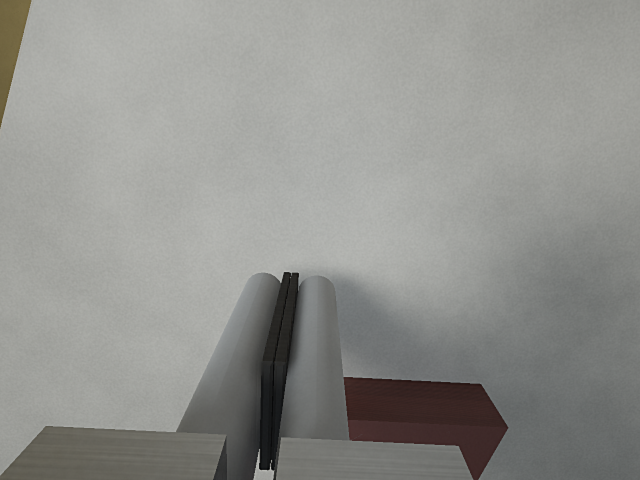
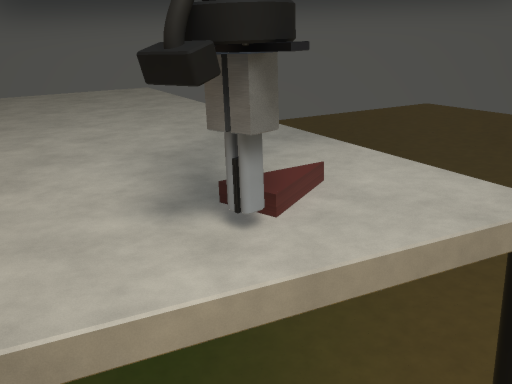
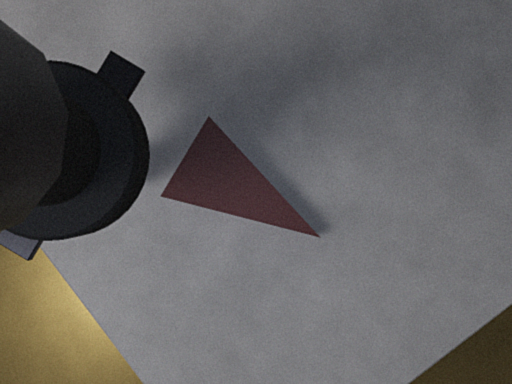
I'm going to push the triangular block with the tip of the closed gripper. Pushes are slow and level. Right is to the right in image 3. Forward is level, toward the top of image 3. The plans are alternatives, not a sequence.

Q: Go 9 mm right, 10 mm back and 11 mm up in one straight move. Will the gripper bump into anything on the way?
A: No.

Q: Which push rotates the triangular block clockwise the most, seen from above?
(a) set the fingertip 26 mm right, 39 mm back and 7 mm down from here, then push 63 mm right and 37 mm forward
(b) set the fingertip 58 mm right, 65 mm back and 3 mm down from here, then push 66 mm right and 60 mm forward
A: (a)

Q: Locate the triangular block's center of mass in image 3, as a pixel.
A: (230, 183)

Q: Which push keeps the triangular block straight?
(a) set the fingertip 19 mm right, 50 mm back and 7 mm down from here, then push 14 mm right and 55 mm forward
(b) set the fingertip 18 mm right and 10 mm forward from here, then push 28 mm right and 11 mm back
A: (b)

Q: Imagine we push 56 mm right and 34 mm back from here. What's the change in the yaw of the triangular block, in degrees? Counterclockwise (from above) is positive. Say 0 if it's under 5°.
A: 30

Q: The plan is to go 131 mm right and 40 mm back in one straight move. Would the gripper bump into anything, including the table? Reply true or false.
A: true

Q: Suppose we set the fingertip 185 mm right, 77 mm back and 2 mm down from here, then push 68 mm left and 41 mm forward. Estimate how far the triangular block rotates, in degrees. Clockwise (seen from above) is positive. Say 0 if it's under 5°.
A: 0

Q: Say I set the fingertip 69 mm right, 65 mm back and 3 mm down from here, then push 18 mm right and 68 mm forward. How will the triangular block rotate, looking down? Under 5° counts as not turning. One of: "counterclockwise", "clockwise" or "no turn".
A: counterclockwise

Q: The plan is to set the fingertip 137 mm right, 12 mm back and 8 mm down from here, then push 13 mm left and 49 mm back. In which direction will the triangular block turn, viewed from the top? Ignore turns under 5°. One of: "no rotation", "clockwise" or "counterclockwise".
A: clockwise

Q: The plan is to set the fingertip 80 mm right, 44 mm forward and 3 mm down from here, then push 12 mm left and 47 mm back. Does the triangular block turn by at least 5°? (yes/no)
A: yes

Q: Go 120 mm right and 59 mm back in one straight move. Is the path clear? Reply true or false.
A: false
